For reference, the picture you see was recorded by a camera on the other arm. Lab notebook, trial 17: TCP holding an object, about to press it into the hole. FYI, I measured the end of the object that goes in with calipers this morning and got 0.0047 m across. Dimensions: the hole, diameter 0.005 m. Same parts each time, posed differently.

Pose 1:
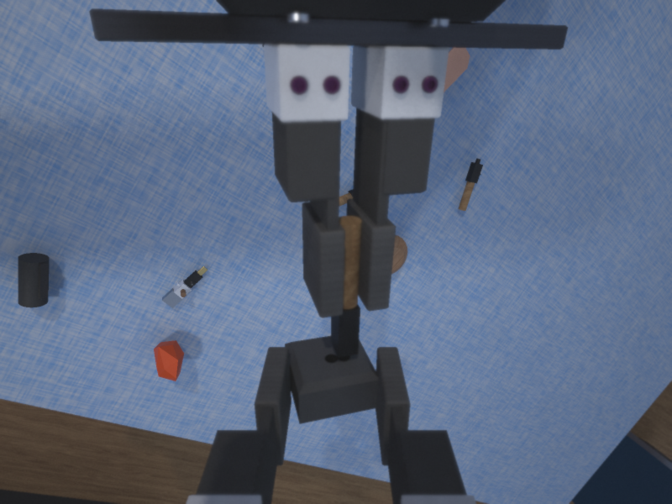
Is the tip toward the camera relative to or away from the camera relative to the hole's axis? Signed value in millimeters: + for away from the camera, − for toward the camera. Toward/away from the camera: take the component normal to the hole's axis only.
+0.6

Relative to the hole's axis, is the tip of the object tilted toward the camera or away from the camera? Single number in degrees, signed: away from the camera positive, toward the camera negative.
0
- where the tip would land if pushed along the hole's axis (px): (343, 357)
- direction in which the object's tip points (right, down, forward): [-0.02, 0.89, 0.45]

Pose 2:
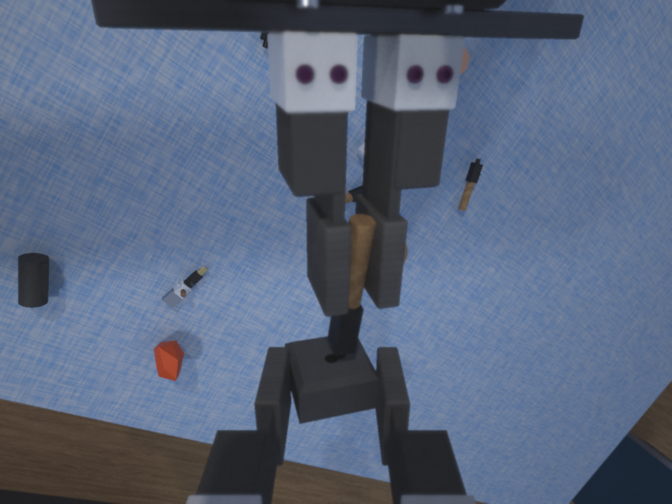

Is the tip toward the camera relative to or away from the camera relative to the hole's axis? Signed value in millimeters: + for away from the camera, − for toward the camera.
-1.0

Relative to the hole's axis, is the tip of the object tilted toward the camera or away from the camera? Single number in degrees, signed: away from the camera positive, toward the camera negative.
+3
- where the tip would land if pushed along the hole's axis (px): (339, 360)
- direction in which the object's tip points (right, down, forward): [-0.13, 0.86, 0.50]
